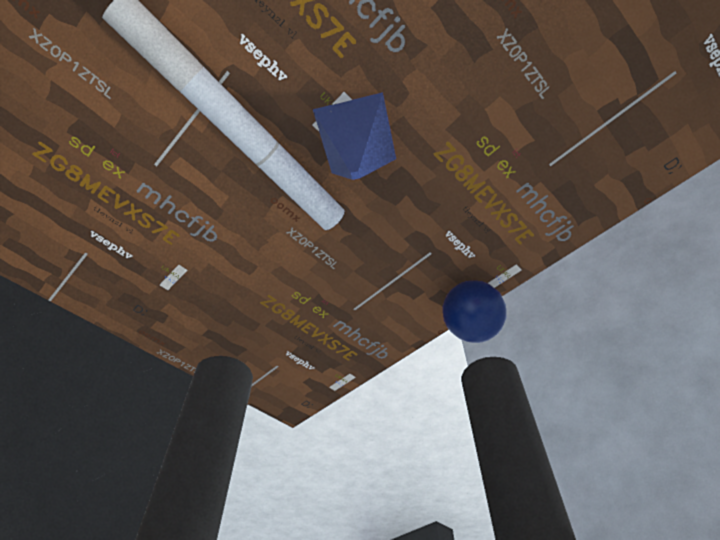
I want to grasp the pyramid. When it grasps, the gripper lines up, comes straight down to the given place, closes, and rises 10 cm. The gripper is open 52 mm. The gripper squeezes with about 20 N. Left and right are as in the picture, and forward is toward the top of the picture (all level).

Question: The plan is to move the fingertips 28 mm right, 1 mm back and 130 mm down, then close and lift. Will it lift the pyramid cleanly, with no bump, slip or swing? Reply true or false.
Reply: false

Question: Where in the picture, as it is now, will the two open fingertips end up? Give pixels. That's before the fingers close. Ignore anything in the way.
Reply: (361, 156) and (471, 157)

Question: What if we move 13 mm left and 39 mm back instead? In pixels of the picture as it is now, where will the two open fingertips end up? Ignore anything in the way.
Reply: (229, 455) and (401, 456)

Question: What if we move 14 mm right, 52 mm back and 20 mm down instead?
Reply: (323, 423) and (470, 423)

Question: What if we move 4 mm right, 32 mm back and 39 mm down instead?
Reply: (296, 344) and (441, 345)

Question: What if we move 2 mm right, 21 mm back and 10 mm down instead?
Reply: (276, 394) and (451, 394)

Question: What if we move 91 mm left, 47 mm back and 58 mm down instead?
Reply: (72, 333) and (199, 334)

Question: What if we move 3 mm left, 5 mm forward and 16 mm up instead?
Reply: (225, 416) and (464, 417)

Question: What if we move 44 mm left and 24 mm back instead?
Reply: (110, 429) and (294, 429)
